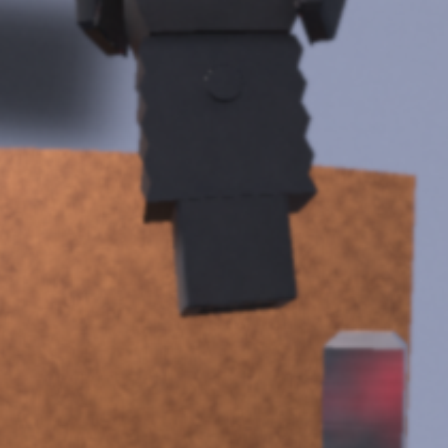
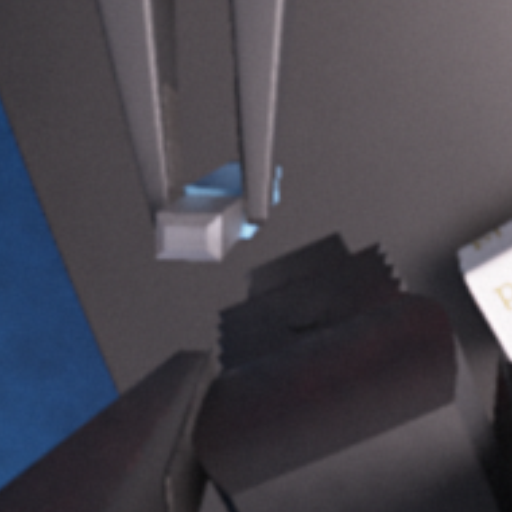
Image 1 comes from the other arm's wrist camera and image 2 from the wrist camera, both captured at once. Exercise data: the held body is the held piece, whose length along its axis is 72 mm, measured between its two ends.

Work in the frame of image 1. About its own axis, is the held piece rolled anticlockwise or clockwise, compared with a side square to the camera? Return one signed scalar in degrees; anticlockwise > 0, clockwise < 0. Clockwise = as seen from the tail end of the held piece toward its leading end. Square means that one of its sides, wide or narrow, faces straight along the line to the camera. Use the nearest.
9

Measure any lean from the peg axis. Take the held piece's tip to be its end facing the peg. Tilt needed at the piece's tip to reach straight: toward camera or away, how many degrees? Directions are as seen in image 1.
Away, 7°

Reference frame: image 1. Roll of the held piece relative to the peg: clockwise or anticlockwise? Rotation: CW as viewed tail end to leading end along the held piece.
anticlockwise

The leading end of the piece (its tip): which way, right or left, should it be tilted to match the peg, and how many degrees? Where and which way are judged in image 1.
Left, 7°

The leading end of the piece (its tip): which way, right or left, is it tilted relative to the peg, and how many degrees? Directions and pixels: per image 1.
Right, 7°

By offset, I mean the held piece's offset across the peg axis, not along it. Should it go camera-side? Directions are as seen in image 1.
Yes.

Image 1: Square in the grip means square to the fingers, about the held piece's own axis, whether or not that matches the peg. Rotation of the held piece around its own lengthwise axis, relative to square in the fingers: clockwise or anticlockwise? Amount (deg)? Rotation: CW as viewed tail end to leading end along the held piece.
anticlockwise, 24 degrees
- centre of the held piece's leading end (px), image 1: (236, 308)
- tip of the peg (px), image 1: (366, 331)
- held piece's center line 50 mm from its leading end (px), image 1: (212, 12)
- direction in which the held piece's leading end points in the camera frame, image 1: [0.11, 0.99, -0.01]
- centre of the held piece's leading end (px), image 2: (308, 286)
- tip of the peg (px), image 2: (185, 238)
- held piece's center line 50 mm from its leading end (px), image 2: (345, 417)
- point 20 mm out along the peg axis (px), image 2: (161, 259)
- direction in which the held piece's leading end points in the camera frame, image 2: [-0.12, -0.23, 0.97]
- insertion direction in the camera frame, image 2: [0.01, -0.13, 0.99]
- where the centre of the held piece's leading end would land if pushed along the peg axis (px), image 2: (309, 283)
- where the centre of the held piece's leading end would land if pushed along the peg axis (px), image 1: (236, 326)
